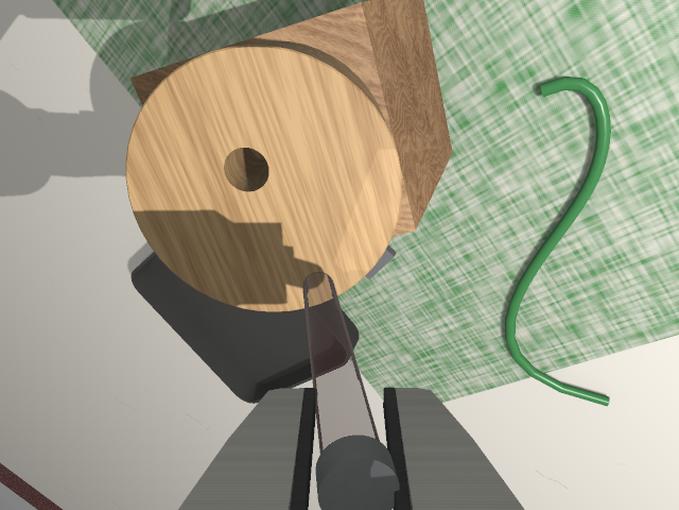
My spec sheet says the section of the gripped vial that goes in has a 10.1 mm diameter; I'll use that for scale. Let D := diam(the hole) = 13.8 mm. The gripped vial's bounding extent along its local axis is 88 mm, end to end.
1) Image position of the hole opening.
(246, 170)
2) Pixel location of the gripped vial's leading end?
(318, 285)
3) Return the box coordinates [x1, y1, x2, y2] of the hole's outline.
[223, 147, 269, 191]
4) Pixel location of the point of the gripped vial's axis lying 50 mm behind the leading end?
(333, 363)
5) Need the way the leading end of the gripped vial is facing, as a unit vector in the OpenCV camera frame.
[-0.11, -0.28, 0.95]
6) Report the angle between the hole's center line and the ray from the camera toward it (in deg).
19.1 degrees
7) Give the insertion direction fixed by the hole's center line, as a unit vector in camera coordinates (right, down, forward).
[0.01, -0.43, 0.90]
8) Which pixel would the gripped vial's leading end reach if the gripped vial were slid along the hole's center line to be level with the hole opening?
(319, 275)
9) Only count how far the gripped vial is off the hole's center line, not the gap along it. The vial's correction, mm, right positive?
-32.0 mm
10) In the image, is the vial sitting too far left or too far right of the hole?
Right
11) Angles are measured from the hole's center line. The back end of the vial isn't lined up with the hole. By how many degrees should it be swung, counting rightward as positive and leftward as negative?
-3.9°
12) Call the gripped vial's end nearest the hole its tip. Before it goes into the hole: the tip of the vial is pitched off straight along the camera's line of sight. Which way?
Away from the lens
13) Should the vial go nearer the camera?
Yes
